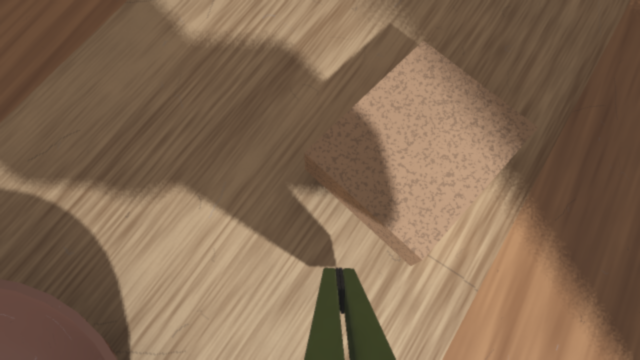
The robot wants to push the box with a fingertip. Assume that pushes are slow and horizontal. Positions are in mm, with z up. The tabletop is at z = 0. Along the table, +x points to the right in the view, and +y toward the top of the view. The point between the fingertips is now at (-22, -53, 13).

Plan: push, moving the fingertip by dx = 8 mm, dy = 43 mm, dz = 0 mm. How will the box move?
It slides, and turns clockwise by about 10° (seen from above).
